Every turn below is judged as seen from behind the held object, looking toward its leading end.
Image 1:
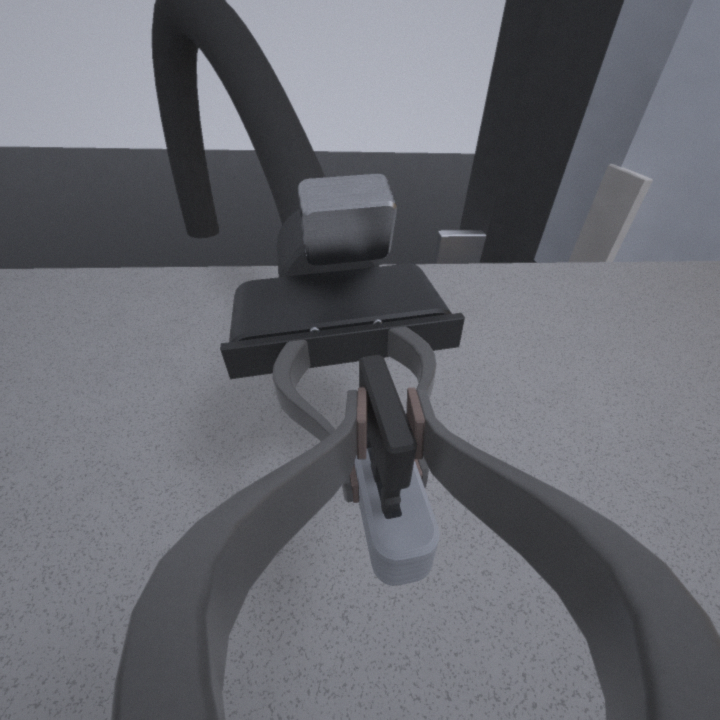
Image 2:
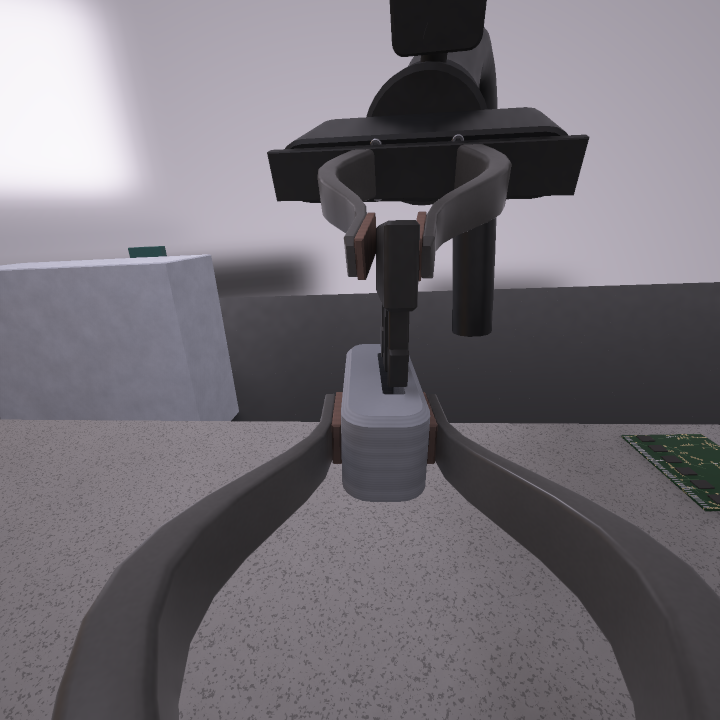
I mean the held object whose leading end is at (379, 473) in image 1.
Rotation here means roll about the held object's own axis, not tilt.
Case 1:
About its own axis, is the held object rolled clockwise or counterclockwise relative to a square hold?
Counterclockwise
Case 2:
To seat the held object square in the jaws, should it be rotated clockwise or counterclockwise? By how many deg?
Clockwise, 13°
